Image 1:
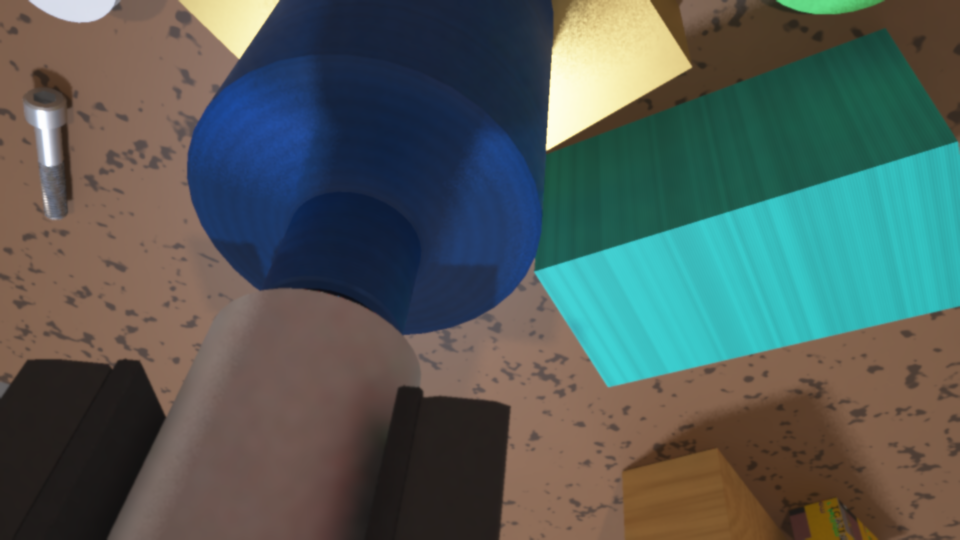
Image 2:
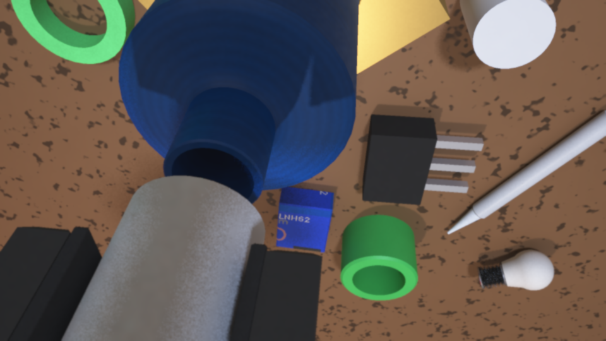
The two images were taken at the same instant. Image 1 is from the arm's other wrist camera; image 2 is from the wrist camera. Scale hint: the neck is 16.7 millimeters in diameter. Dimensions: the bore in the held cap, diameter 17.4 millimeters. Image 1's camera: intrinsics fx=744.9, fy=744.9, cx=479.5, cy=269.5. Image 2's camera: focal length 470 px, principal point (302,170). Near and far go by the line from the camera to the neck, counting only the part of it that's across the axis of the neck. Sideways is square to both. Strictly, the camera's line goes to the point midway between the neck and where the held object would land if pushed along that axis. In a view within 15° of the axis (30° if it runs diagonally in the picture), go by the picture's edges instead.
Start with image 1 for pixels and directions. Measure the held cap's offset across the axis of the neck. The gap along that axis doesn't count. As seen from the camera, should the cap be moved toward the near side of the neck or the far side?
far

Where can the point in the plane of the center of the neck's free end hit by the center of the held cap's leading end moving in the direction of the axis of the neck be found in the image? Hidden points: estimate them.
(332,312)

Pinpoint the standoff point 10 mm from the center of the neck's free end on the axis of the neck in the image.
(302,405)

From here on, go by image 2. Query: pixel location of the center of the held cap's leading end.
(198,223)

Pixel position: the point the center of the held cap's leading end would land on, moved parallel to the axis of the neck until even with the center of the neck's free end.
(208,192)

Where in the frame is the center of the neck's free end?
(212,179)

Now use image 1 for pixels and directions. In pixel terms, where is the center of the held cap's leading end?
(316,361)

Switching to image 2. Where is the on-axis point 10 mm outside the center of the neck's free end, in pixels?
(196,226)

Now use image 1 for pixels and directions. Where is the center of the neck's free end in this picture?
(326,331)

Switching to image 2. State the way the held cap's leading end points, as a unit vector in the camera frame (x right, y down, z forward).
[0.10, -0.69, 0.72]

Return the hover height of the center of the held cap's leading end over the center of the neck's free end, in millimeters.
7 mm
